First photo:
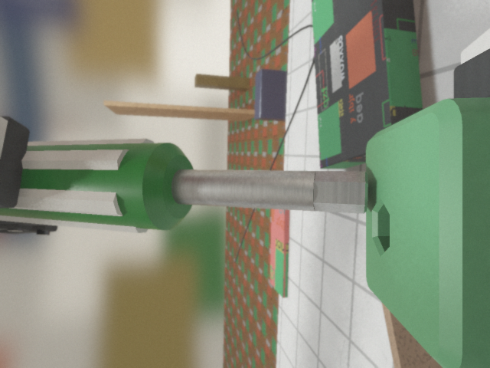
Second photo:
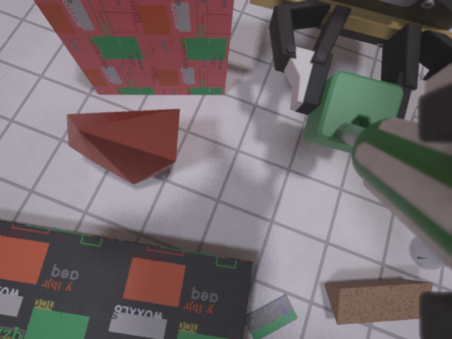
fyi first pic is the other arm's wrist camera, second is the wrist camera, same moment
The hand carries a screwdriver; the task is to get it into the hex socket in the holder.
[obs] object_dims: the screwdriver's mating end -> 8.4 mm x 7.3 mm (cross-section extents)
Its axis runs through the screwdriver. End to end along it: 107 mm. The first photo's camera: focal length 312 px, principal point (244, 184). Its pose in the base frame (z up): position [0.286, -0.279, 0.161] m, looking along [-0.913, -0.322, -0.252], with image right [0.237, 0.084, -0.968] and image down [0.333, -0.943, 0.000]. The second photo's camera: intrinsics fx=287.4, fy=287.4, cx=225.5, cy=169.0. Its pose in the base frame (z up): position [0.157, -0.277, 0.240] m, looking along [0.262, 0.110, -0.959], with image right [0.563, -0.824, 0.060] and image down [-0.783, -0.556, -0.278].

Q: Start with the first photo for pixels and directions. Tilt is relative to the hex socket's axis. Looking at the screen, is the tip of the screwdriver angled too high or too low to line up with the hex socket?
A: Too low
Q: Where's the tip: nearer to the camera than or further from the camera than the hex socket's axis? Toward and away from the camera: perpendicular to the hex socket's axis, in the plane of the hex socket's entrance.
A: further
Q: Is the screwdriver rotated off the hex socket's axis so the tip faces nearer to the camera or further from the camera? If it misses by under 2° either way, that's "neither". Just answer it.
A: nearer
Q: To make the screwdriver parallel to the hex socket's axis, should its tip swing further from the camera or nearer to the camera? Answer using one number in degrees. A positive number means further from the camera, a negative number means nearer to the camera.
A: +13.8
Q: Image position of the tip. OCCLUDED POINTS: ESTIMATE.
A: (367, 192)
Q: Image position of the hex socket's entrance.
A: (380, 227)
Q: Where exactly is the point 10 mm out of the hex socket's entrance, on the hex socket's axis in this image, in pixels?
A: (324, 226)
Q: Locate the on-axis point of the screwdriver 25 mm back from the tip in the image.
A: (247, 188)
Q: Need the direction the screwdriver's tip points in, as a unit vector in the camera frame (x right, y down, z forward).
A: [0.94, 0.02, -0.33]
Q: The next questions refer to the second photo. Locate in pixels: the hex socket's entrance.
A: (361, 124)
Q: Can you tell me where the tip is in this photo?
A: (346, 131)
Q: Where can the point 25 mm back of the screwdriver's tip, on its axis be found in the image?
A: (365, 141)
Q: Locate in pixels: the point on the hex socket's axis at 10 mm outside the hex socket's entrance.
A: (371, 122)
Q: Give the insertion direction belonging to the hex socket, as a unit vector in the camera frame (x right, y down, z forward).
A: [0.03, -0.05, 1.00]
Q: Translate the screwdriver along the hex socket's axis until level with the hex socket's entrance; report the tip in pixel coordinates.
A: (345, 131)
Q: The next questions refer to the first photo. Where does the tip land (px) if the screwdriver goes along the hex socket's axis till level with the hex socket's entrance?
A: (372, 192)
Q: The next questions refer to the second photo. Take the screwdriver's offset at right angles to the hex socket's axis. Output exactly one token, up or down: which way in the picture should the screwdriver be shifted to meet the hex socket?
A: up
